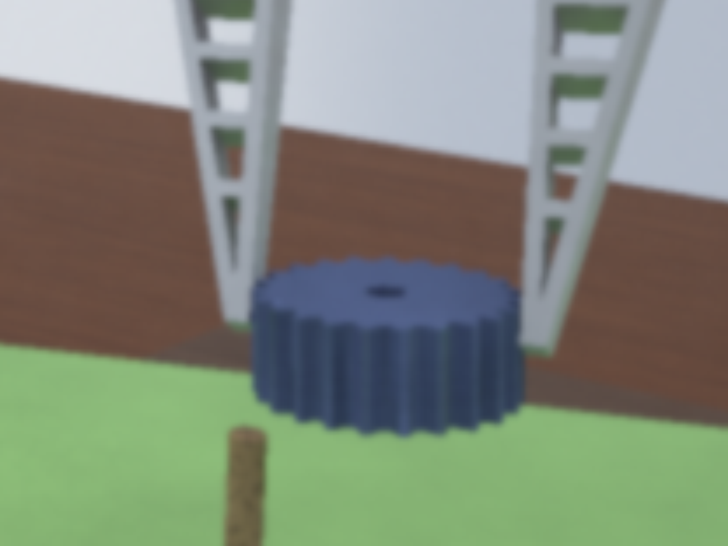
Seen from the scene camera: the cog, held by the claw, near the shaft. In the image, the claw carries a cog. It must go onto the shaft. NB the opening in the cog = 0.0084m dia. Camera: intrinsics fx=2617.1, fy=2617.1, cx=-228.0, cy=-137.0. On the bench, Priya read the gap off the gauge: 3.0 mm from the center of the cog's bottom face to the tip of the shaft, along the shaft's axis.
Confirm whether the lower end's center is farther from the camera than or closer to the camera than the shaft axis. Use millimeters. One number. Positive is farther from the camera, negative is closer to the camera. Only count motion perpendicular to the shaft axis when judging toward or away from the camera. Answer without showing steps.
21.0

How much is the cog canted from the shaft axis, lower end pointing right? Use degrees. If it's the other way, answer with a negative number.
3

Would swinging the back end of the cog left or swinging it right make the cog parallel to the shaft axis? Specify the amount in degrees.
right, 3°

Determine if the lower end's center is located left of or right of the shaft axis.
right
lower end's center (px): (386, 394)
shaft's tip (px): (248, 431)
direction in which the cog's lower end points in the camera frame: [0.03, 0.99, 0.11]
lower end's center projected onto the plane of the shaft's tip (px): (386, 408)
